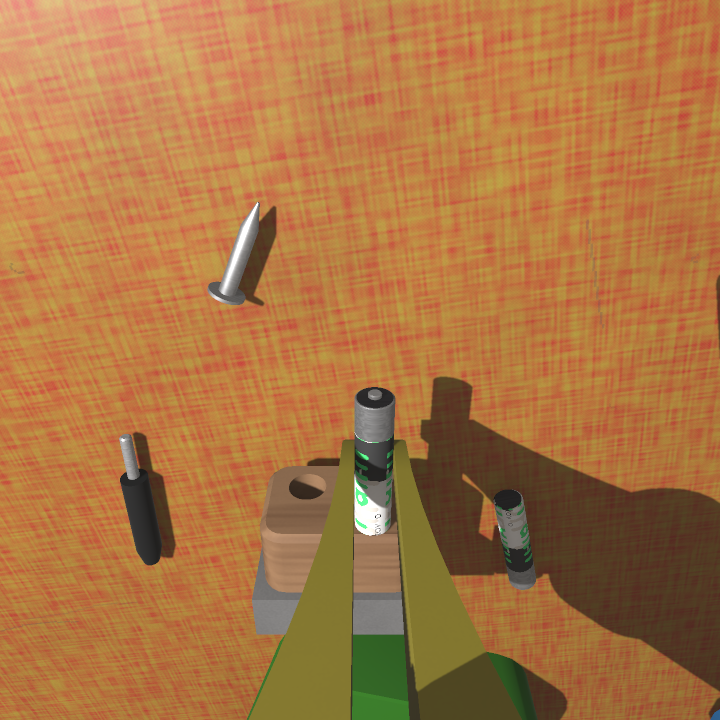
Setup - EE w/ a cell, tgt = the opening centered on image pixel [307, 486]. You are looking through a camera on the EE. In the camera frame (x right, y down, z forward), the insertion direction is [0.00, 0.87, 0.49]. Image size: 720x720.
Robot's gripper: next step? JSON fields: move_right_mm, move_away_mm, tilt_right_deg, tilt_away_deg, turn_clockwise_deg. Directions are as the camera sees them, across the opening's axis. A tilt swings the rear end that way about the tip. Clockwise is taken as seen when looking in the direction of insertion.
{"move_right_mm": -19.5, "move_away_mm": 16.7, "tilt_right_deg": 0, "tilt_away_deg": 0, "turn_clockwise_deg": 0}

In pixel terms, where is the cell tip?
(372, 523)

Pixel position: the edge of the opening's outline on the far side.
(308, 474)

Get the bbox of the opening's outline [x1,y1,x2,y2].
[288, 474, 326, 499]

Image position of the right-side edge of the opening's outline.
(326, 485)

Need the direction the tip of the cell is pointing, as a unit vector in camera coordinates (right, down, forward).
[0.00, 0.87, 0.49]

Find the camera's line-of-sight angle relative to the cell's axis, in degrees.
45°

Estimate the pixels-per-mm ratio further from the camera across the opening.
2.2

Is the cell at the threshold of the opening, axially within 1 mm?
yes

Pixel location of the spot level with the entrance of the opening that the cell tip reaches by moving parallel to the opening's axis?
(372, 523)

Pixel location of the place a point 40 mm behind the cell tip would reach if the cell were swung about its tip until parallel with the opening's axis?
(374, 409)

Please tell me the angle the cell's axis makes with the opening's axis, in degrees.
0°
